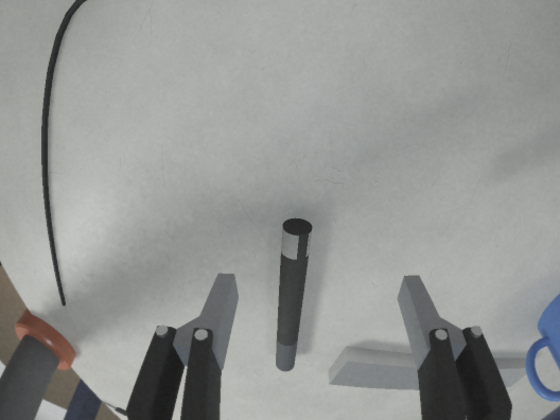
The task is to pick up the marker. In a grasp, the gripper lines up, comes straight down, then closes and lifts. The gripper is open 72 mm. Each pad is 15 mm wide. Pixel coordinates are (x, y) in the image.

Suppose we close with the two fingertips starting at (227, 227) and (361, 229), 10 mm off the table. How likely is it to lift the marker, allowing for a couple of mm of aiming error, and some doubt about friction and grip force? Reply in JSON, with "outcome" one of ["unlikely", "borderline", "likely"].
{"outcome": "borderline"}
